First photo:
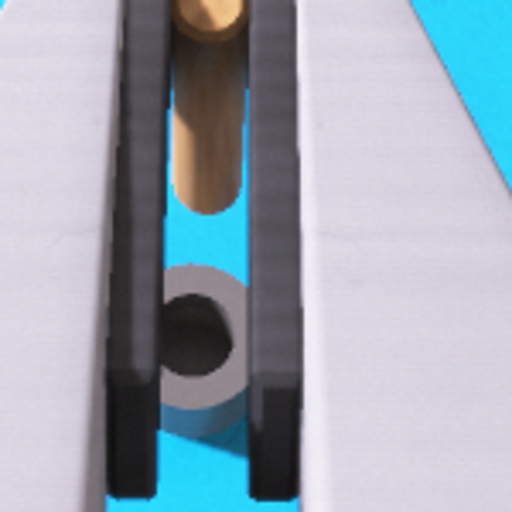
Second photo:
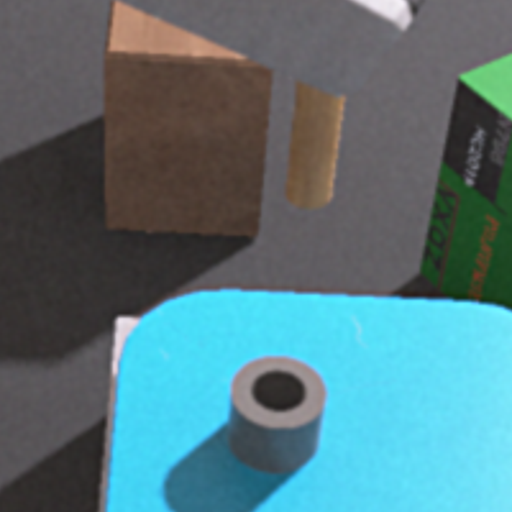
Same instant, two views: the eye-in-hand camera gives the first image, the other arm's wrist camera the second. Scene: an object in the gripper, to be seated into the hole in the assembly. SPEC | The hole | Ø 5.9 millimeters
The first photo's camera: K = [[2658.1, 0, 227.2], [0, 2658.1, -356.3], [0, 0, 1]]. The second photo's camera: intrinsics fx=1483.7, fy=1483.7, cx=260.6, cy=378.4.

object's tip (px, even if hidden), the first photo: [207, 184]
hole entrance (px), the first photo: [192, 335]
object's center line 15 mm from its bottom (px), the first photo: [209, 92]
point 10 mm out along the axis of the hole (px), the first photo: [192, 290]
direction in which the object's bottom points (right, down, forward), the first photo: [-0.01, 0.52, 0.86]
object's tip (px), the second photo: [307, 197]
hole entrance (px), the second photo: [278, 390]
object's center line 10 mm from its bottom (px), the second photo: [317, 109]
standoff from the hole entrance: 27.9 mm
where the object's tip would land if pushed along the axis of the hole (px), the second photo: [283, 399]
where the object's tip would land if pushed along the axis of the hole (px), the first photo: [205, 321]
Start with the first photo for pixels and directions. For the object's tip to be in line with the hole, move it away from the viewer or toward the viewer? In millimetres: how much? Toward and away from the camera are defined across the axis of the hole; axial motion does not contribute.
toward, 1.0 mm
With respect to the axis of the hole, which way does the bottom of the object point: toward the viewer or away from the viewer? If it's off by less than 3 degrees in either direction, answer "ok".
ok
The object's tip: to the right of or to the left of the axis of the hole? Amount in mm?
right, 0.9 mm
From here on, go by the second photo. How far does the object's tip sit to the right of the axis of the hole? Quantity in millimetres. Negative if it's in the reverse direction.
0.6
